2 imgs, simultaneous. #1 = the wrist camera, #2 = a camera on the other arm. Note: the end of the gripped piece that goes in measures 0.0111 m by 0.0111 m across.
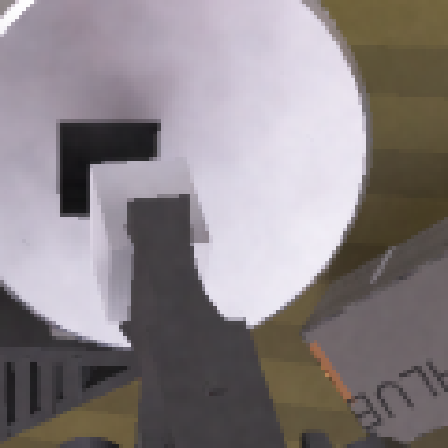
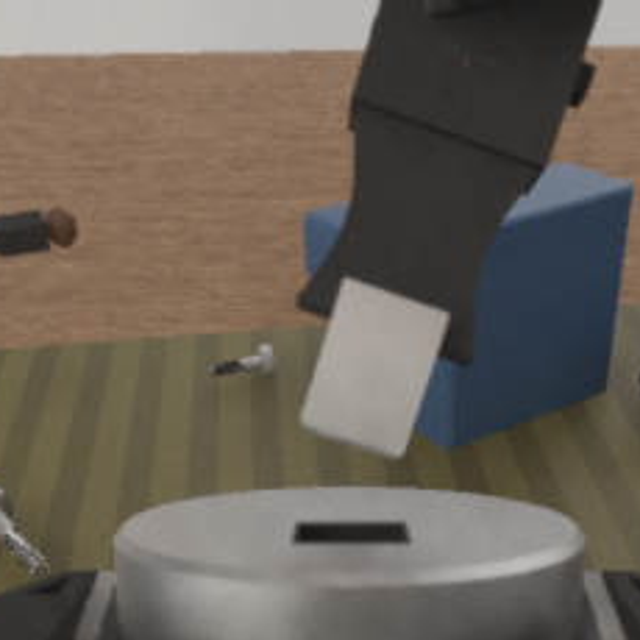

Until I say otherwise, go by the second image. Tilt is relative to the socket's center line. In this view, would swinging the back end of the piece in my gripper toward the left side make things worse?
No

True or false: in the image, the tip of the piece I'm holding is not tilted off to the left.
False

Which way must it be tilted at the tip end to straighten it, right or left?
right

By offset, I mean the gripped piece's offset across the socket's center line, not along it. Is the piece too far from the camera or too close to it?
Too far from the camera, by 3.0 mm.

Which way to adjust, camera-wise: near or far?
Near.

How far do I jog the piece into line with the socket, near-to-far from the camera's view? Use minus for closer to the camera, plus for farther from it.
-3.0 mm

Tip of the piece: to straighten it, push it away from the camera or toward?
Away
